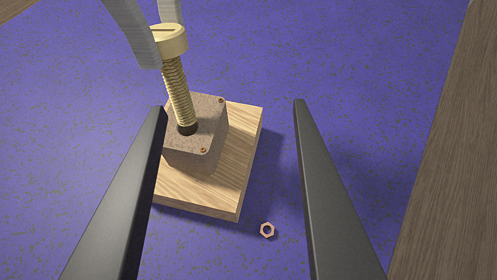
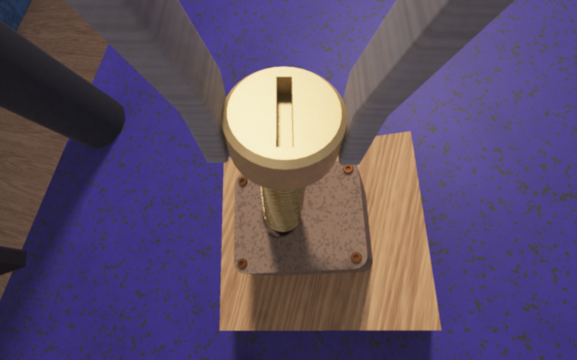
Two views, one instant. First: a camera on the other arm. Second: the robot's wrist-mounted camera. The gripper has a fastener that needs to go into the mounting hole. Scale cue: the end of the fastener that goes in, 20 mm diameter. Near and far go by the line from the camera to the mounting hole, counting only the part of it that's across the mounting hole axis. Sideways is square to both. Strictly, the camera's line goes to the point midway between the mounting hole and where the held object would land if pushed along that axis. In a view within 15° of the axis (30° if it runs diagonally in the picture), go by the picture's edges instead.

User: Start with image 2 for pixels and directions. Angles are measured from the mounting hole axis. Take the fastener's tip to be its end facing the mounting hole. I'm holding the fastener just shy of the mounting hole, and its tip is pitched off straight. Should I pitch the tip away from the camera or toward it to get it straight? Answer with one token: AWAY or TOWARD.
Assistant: TOWARD

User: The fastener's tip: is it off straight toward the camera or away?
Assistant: Away, by 10°.

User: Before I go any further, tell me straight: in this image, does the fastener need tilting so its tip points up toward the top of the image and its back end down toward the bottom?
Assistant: Yes

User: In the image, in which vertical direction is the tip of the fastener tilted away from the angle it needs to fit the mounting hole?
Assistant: Down
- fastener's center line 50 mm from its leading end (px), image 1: (174, 76)
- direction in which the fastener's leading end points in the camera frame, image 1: [0.09, 0.74, 0.66]
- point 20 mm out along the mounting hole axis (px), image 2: (267, 210)

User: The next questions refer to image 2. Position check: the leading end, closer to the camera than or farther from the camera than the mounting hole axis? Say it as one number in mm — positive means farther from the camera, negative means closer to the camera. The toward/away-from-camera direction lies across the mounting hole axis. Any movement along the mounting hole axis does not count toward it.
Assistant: -3.1
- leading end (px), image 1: (187, 121)
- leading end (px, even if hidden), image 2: (282, 214)
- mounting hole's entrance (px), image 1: (187, 127)
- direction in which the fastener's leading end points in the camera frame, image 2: [-0.02, 0.44, 0.90]
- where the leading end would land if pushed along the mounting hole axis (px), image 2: (285, 216)
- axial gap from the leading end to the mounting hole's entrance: 5.8 mm
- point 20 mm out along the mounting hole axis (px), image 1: (183, 116)
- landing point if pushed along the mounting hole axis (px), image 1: (188, 124)
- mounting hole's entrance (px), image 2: (279, 217)
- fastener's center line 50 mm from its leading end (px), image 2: (283, 172)
